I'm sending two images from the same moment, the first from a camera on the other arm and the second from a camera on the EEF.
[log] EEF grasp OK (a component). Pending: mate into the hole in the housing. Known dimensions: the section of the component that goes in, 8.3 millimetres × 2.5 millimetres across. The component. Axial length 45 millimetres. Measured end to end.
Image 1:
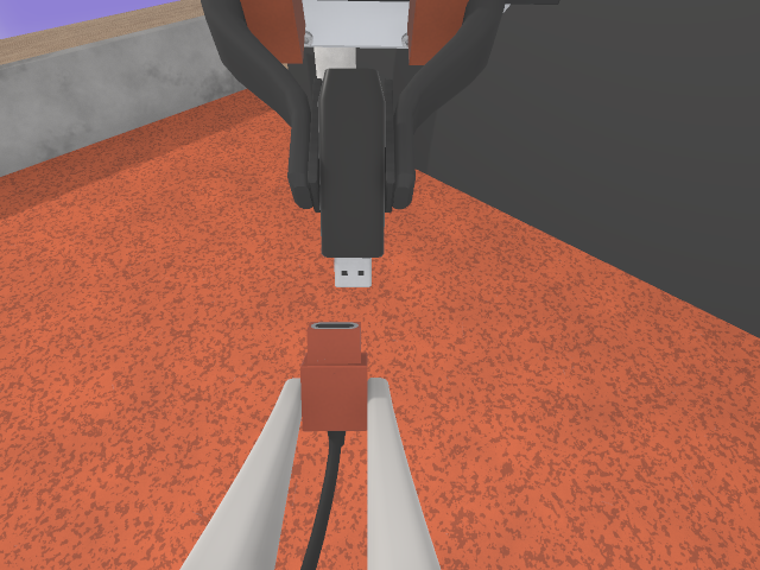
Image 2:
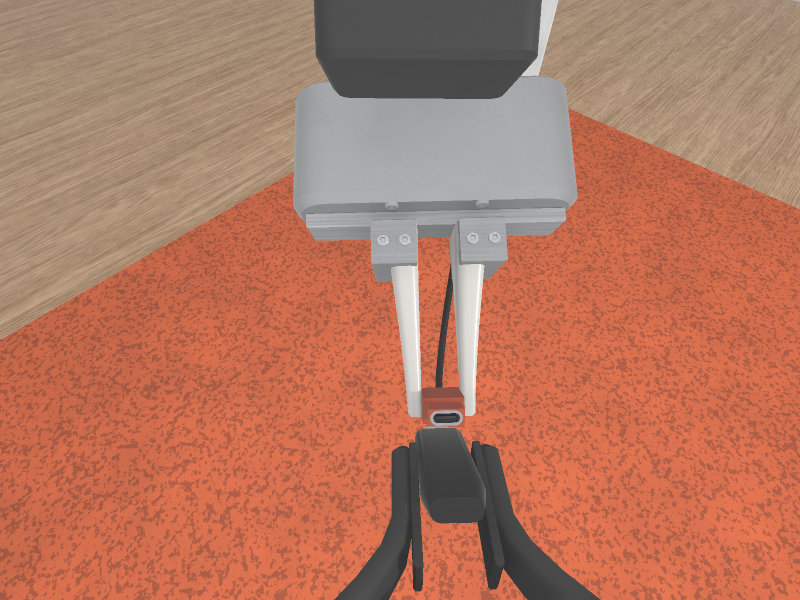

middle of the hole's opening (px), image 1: (334, 325)
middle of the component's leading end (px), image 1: (353, 286)
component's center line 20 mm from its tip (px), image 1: (352, 196)
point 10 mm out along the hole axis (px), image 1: (334, 282)
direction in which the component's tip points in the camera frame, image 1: [-0.01, 0.98, 0.20]
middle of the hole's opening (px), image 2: (446, 418)
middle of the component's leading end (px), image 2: (436, 430)
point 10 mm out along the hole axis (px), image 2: (450, 428)
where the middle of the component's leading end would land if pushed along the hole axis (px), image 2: (434, 420)
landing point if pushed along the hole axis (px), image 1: (353, 324)
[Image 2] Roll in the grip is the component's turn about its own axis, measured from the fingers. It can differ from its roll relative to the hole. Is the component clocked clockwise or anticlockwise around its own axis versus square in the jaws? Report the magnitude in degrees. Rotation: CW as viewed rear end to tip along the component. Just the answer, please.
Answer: 0°
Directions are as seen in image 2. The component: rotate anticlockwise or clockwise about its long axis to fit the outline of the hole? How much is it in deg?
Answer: 0°
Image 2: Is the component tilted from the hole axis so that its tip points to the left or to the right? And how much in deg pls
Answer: 0°
